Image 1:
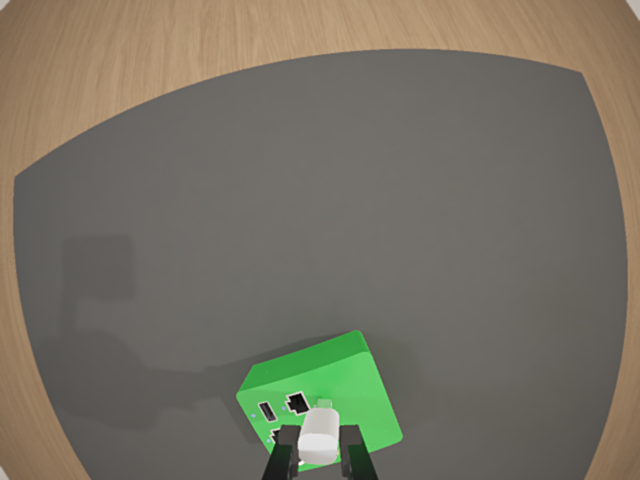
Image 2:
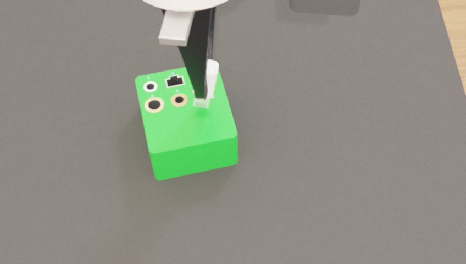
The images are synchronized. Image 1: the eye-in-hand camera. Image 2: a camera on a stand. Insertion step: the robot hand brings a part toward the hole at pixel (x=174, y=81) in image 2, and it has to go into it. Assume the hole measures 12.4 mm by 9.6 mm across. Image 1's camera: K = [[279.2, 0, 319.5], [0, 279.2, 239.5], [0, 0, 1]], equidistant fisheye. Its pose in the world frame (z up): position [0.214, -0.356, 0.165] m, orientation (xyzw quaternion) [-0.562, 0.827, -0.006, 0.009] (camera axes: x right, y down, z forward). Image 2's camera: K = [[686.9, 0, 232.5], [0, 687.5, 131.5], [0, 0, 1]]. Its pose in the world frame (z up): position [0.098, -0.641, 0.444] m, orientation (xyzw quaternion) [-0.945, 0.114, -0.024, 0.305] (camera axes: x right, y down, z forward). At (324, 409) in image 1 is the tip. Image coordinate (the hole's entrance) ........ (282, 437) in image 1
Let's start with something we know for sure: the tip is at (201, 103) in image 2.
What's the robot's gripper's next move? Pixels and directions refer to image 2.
Swing the part's rear end 11° left, pivoting on its tip. Turn it 22° counterclockwise, as seen from its rear end. Shift the part 17.7 mm left and 29.1 mm away from the camera. Then guide it straight in.
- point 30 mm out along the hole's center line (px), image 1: (274, 473)
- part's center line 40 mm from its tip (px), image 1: (317, 449)
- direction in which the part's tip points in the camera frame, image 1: [0.08, 0.19, 0.98]
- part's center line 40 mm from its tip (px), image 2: (208, 66)
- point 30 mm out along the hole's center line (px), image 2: (171, 55)
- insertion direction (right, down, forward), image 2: [0.02, 0.58, 0.81]
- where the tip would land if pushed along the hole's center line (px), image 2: (201, 108)
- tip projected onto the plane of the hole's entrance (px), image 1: (324, 403)
